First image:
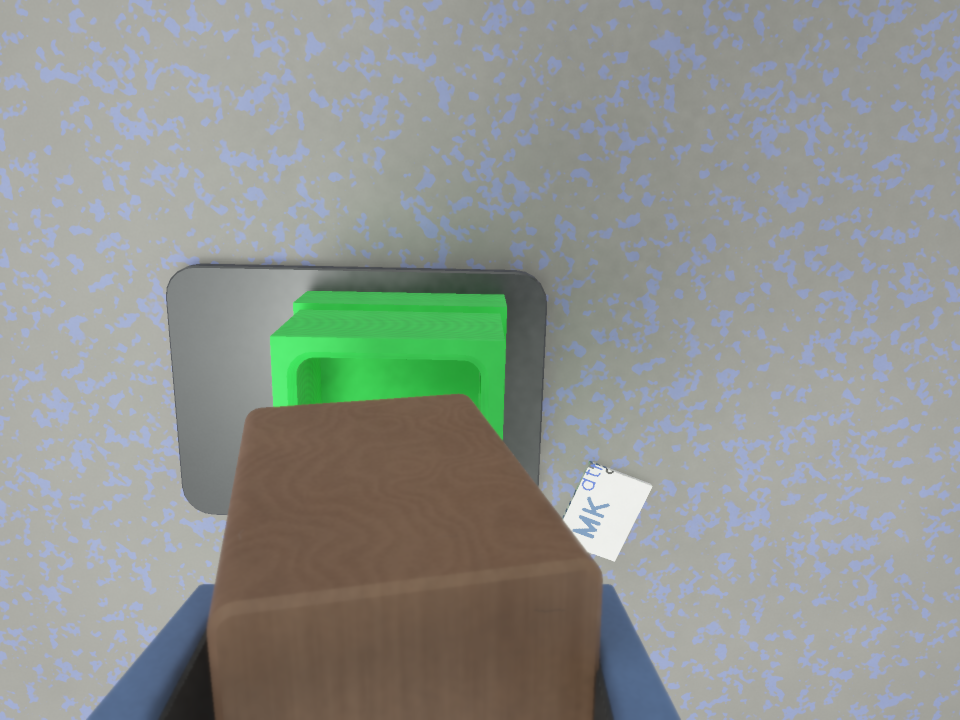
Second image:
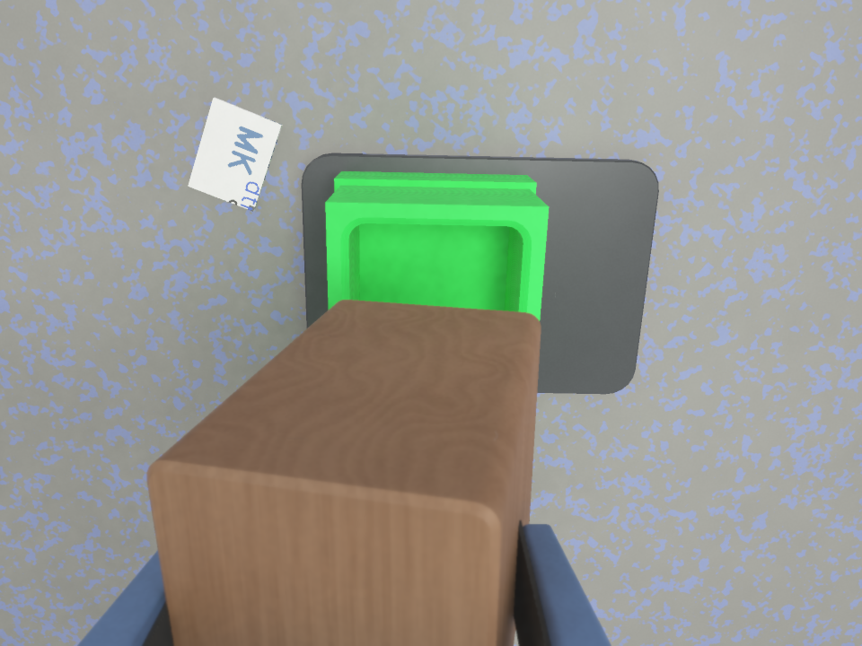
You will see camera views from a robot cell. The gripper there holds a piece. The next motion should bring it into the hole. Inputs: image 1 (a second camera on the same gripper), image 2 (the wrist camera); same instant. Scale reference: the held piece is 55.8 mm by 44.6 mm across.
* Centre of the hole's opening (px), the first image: [388, 468]
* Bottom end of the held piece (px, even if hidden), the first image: [367, 528]
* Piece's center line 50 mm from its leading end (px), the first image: [400, 690]
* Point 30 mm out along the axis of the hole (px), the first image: [374, 522]
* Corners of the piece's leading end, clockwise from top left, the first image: [249, 411], [468, 396], [468, 629], [268, 658]
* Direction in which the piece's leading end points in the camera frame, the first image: [-0.23, -0.24, 0.94]
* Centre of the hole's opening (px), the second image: [433, 329]
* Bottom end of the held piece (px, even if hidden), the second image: [434, 423]
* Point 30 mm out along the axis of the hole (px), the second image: [435, 371]
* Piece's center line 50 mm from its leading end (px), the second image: [364, 574]
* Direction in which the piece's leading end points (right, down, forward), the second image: [0.23, -0.32, 0.92]
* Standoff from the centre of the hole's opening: 4.47 cm
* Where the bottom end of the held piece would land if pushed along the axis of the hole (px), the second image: [431, 349]
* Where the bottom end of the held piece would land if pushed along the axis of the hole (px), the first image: [390, 446]
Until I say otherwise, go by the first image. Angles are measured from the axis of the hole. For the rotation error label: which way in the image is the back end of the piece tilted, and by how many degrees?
Right, 12°
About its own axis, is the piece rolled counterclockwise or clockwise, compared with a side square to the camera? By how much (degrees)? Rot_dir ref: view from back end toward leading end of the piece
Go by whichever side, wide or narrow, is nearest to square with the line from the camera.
Clockwise, 8°
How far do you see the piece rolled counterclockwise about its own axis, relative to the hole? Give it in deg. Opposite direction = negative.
+1
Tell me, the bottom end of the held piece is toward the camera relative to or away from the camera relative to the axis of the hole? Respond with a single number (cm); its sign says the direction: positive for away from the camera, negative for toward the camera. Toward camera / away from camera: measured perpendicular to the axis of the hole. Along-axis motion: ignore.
-0.61
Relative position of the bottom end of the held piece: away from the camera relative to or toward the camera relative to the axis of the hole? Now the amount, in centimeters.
Toward, 0.61 cm
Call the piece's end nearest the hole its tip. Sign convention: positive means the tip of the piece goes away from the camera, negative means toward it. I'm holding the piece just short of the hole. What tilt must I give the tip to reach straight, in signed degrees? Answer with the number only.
-4
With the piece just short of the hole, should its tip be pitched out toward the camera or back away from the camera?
Out toward the camera
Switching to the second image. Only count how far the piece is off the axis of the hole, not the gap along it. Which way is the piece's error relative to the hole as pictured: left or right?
Left
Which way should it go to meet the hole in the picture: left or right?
Right
